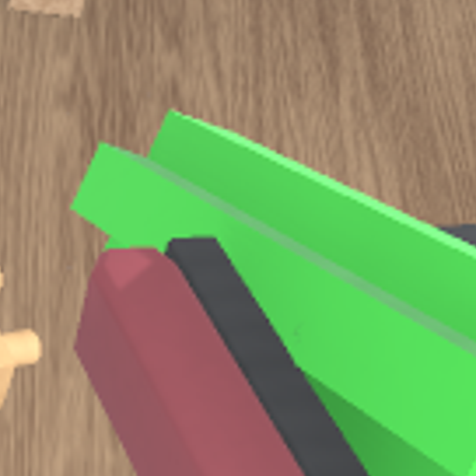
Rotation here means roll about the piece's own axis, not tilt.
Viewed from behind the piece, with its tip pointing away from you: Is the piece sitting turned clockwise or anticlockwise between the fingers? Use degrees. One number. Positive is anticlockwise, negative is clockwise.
-21
